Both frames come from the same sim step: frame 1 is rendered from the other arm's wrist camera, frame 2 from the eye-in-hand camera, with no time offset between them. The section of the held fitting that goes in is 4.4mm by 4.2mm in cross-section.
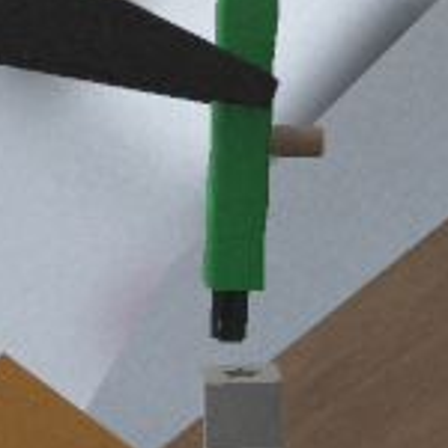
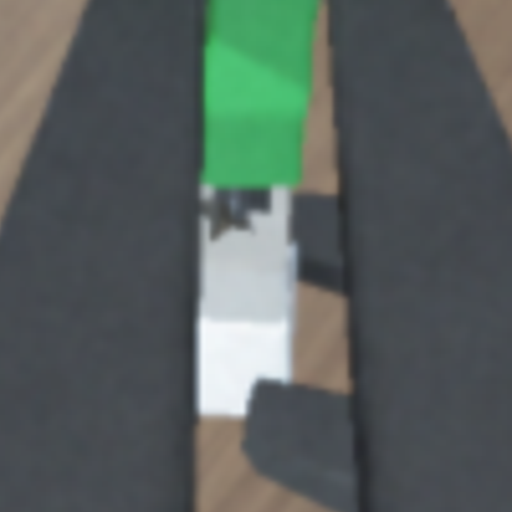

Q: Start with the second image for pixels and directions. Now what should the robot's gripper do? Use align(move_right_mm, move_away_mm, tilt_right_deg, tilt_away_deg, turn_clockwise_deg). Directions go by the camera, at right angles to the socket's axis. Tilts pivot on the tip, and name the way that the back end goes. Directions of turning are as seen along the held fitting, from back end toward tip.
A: align(-1.4, 1.6, -5, -3, 5)
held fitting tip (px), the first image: [228, 339]
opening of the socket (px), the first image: [240, 373]
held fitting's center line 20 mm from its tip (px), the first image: [237, 171]
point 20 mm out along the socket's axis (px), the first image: [238, 206]
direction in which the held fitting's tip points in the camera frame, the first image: [-0.05, 1.00, 0.06]
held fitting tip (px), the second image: [244, 196]
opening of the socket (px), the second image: [226, 207]
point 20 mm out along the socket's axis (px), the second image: [217, 57]
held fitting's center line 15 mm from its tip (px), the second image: [255, 70]
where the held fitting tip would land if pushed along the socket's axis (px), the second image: [246, 228]
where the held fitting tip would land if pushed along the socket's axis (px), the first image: [229, 376]
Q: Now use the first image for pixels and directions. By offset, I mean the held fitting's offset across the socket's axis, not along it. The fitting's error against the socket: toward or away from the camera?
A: Toward
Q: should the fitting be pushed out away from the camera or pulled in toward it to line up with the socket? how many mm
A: pushed out away from the camera, 2 mm
